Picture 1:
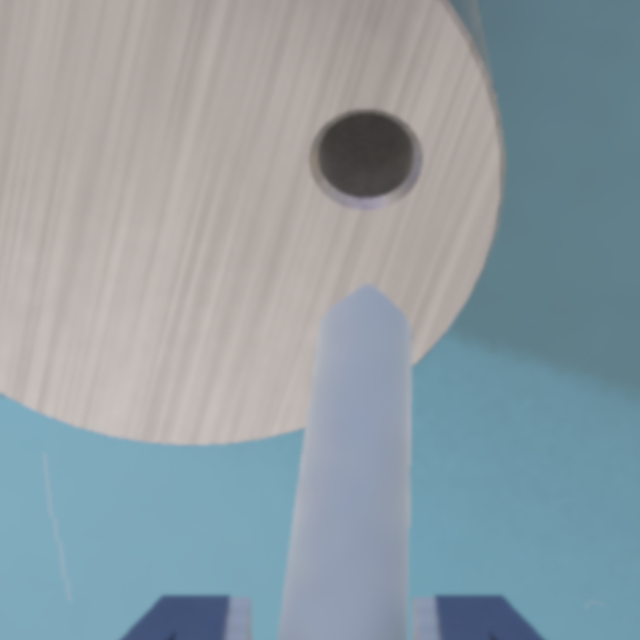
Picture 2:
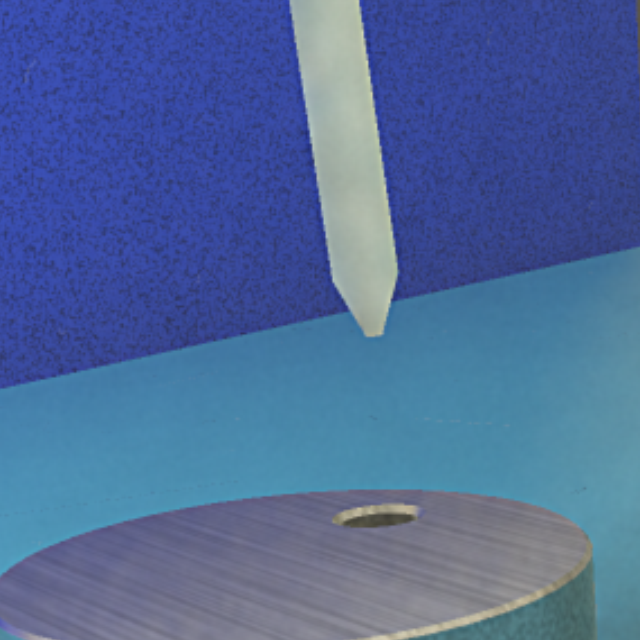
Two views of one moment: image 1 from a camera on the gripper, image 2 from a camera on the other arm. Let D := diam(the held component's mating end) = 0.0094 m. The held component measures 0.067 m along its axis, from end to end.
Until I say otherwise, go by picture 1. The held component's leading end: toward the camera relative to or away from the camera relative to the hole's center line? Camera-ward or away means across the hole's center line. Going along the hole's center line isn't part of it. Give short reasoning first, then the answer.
Picture 1: tip at [368, 293], hole at [366, 160]
Picture 2: tip at [374, 335], hole at [379, 515]
Let g be the gap along the axis, d the offset away from picture 1's camera, and s the offset to the right in picture 1
s ≈ 0.1 mm
In picture 1 it looks 14.0 mm out along the axis: 0.46 g + 0.89 d = 14.0
In picture 2 it looks 25.8 mm out along the axis: 0.97 g - 0.15 d + 0.18 s = 25.8
Solving: g = 26.9 mm, d = 1.8 mm
Final answer: Away
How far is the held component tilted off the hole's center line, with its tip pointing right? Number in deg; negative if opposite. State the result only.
2
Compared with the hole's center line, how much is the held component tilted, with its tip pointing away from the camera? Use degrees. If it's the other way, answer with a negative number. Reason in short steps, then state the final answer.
If it were straight, the held component would be seen about 33° from end-on
It's seen about 30° from end-on
Its rear end leans 33 - 30 = 3° toward the camera, so its tip points away from the camera
Final answer: 3
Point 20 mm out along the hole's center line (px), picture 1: [366, 245]
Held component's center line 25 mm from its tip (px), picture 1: [357, 434]
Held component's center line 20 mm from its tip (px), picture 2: [353, 194]
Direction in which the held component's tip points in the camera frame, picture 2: [0.14, 0.95, 0.27]
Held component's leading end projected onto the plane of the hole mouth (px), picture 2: [389, 516]
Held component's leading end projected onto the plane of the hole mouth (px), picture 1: [367, 173]
